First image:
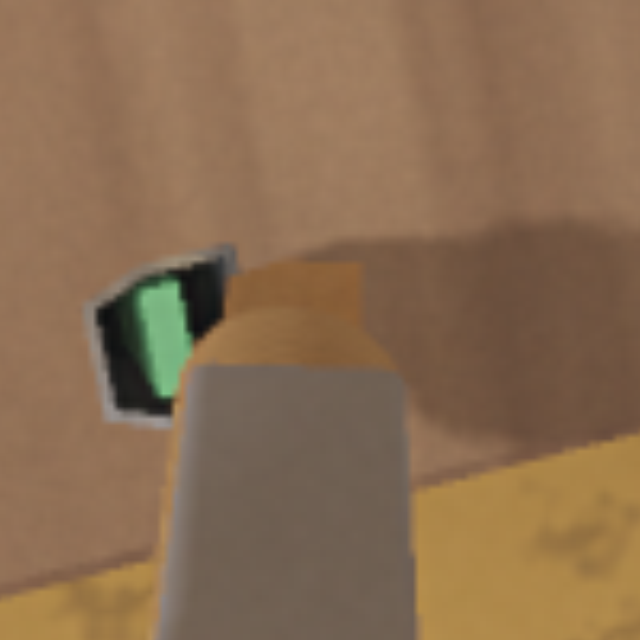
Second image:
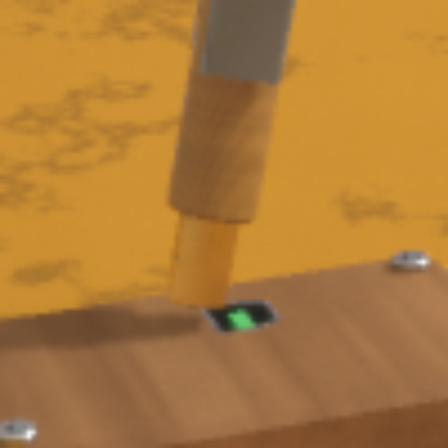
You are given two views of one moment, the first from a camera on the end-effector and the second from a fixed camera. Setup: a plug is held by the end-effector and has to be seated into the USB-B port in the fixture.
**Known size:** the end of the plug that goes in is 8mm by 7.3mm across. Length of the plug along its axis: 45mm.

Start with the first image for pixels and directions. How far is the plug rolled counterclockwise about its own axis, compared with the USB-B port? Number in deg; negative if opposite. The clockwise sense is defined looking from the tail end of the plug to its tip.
-12
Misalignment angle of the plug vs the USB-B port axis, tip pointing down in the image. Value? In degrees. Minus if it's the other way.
-9
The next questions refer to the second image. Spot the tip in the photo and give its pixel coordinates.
(195, 300)
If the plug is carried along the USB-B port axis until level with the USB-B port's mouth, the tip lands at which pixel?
(196, 324)
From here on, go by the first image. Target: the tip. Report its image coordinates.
(292, 325)
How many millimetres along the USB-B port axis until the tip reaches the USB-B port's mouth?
3.4 mm
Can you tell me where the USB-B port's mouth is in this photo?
(171, 343)
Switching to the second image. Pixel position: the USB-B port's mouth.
(242, 315)
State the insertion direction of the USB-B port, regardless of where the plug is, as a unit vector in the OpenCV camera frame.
[0.09, 0.93, 0.37]
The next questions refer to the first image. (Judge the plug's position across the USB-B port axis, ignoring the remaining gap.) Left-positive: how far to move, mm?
6.1 mm
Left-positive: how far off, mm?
-6.1 mm
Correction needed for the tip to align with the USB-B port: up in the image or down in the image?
down
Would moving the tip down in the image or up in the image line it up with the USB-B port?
down
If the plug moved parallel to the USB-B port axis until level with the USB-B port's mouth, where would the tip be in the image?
(278, 309)
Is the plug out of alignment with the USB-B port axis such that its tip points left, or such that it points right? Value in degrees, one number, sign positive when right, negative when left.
14
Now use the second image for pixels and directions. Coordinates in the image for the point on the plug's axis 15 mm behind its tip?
(214, 189)
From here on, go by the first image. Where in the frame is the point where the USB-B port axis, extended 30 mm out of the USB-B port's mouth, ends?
(293, 511)
